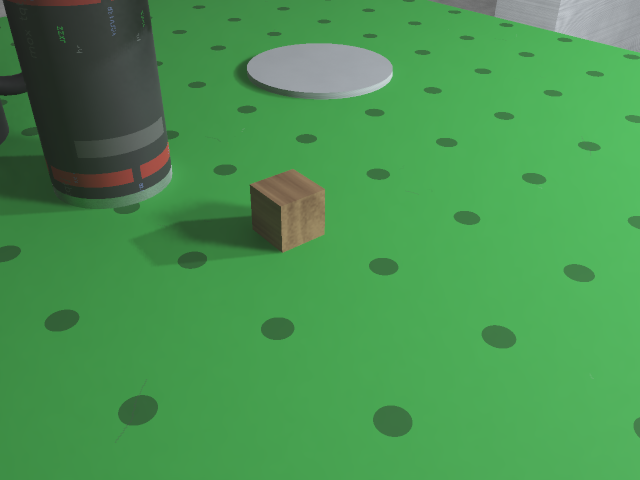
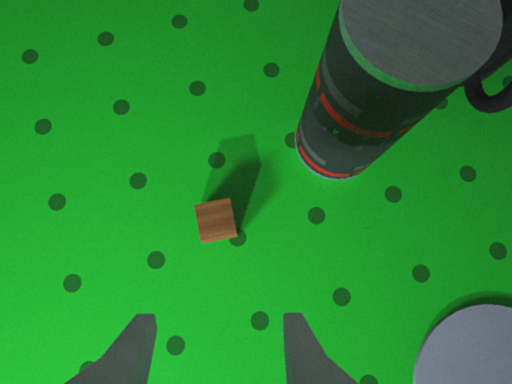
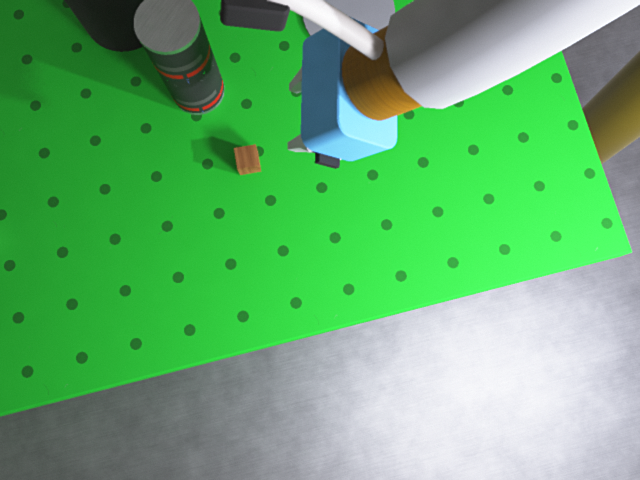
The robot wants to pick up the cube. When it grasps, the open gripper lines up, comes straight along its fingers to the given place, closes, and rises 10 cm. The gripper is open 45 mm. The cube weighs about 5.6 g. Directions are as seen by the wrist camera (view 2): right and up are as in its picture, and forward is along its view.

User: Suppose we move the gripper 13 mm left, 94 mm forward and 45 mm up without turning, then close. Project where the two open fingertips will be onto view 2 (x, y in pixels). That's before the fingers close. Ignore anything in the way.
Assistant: (172, 193) and (249, 193)

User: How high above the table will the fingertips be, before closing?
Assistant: 18 mm

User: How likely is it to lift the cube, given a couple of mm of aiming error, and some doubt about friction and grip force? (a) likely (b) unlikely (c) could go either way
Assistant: c

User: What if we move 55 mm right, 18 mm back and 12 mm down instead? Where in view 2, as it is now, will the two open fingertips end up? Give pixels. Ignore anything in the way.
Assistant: (318, 379) and (462, 377)

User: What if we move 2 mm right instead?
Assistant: (163, 322) and (289, 321)

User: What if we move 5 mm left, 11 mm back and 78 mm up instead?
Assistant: (133, 93) and (270, 94)
